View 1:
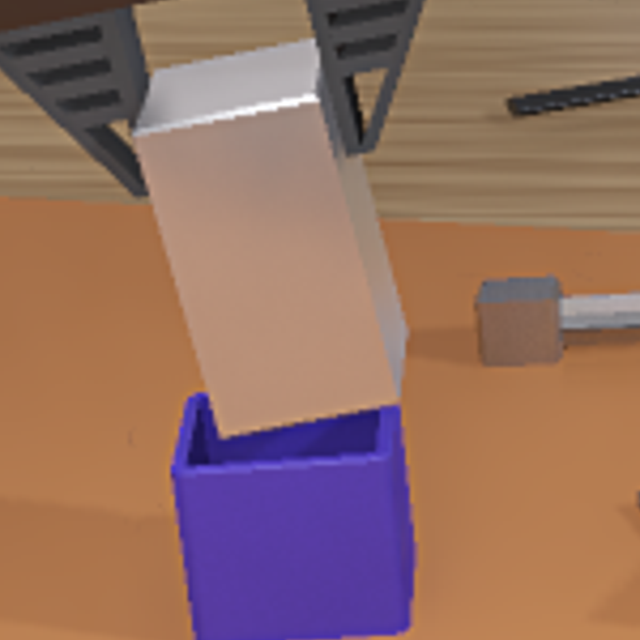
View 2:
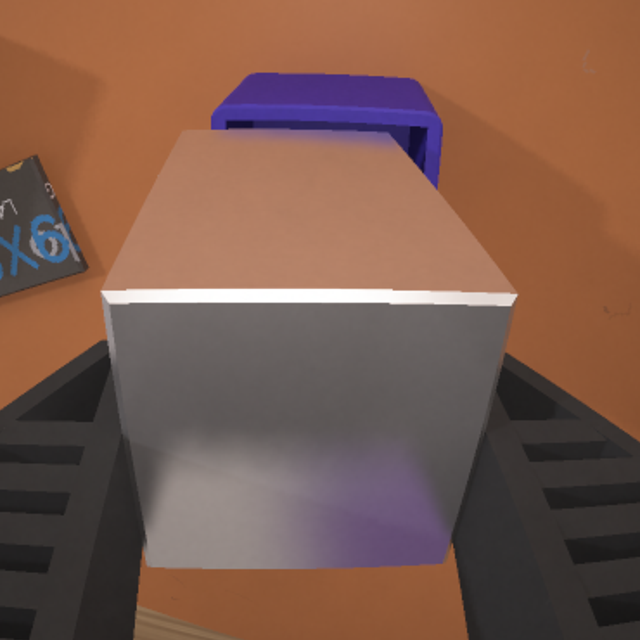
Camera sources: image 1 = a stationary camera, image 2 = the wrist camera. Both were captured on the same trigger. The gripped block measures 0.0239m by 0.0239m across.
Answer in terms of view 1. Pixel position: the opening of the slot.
[286, 424]
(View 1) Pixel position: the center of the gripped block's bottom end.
[316, 386]
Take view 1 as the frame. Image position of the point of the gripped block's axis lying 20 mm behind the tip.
[278, 249]
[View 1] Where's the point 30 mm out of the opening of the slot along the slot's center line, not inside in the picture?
[259, 210]
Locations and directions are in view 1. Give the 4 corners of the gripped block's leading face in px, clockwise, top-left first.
[240, 369], [404, 337], [396, 405], [226, 438]
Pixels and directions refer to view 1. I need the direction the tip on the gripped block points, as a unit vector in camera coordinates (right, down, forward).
[0.19, 0.86, 0.48]
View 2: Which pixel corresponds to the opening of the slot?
[324, 214]
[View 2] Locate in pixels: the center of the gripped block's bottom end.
[284, 222]
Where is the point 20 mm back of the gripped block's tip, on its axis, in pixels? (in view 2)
[291, 295]
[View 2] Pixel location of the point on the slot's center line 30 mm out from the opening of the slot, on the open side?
[308, 337]
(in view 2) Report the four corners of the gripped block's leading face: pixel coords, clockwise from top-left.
[188, 133], [382, 135], [368, 304], [196, 304]
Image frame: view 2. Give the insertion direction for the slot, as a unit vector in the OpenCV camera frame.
[0.14, -0.60, 0.79]
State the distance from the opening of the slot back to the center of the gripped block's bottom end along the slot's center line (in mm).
5.3 mm
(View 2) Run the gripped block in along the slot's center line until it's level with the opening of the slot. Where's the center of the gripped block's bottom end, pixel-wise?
[288, 207]
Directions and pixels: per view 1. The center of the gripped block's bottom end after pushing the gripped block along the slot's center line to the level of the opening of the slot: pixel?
[321, 423]
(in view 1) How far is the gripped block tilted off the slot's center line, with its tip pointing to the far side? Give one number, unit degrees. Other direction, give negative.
1
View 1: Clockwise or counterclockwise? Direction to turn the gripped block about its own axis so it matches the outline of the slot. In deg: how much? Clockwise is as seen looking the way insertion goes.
Counterclockwise, 1°
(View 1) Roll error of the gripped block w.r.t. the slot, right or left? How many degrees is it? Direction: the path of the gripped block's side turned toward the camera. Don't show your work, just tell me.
Left, 1°
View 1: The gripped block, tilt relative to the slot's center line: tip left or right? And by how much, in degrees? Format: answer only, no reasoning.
Right, 8°
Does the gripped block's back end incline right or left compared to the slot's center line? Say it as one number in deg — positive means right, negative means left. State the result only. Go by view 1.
-8
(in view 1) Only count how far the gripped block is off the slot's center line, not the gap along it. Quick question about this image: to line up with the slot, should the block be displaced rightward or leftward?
It should be displaced leftward.
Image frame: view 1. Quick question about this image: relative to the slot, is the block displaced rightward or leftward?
It's displaced rightward.
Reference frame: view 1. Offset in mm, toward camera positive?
1.2 mm
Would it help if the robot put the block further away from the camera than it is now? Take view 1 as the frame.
Yes
